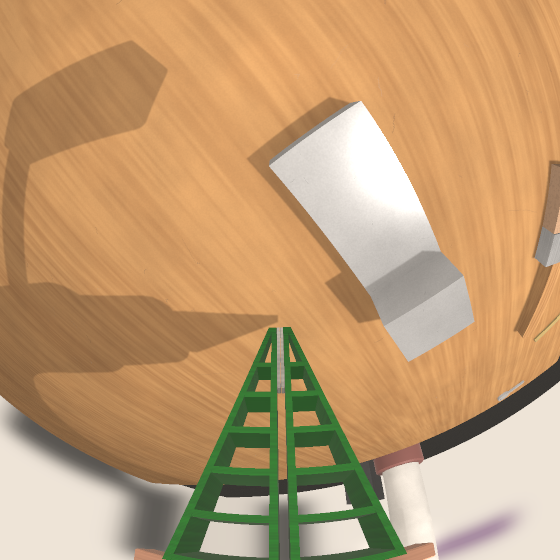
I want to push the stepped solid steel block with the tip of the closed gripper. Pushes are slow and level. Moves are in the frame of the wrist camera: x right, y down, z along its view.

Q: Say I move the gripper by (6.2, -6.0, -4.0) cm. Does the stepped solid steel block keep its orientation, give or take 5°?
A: No.
